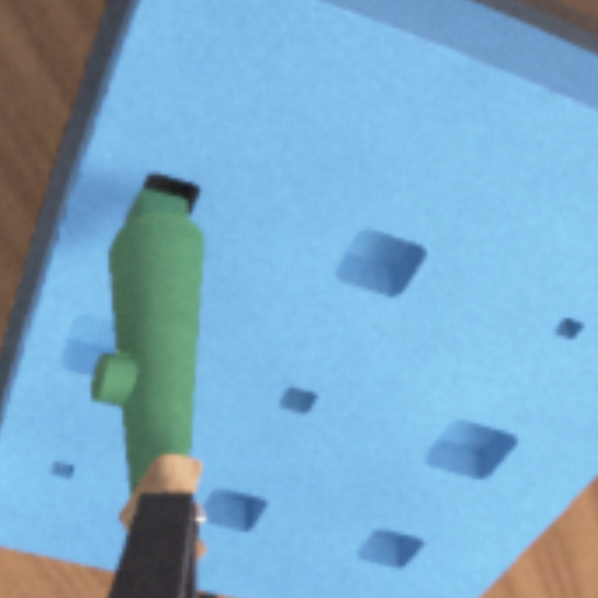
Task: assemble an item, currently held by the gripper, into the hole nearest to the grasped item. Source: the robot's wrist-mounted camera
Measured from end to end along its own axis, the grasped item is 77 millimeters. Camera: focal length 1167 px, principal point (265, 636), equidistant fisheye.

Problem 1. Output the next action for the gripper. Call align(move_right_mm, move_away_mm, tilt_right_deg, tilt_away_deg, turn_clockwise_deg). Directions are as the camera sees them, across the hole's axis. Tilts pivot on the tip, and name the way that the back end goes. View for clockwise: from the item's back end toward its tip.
align(1.3, 3.4, -6, -6, -4)
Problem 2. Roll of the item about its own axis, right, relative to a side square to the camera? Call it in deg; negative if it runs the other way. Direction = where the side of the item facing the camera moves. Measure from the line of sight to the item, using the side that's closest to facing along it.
21
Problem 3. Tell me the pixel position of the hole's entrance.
(167, 198)
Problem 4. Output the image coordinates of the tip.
(155, 210)
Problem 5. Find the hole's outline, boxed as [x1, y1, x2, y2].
[132, 170, 203, 226]
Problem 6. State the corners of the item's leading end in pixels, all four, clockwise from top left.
(140, 186), (189, 199), (170, 233), (122, 221)
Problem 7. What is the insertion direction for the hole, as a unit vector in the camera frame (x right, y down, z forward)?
[0.02, -0.86, 0.51]
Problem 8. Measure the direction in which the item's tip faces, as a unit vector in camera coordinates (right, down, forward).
[-0.06, -0.91, 0.41]
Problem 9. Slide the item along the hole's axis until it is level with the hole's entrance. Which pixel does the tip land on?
(160, 177)
